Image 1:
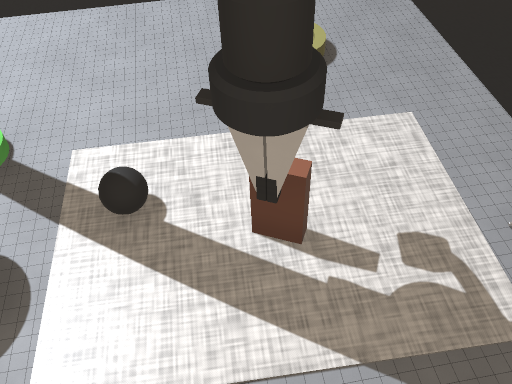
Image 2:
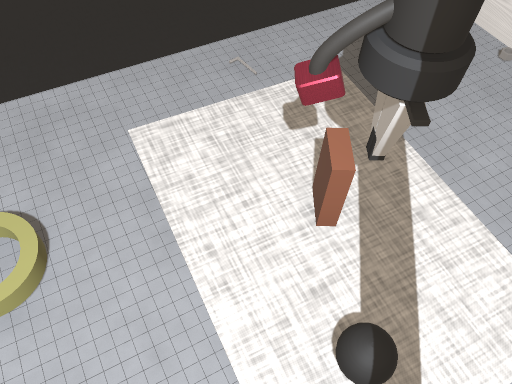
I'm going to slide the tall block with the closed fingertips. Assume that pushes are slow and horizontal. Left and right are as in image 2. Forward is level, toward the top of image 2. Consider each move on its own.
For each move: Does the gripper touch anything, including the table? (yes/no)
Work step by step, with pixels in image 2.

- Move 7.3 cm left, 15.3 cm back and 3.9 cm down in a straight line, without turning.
Path of the gripper's tip: (374, 153) to (305, 320)
Height above the table: 9.3 cm to 5.4 cm
After 3.9 cm, a finger hits the tall block at (355, 170).
Answer: yes

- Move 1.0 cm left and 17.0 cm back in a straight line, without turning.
Path of the gripper's tip: (374, 153) to (398, 326)
Height above the table: 9.3 cm to 9.3 cm
Nothing is in the way.
Answer: no
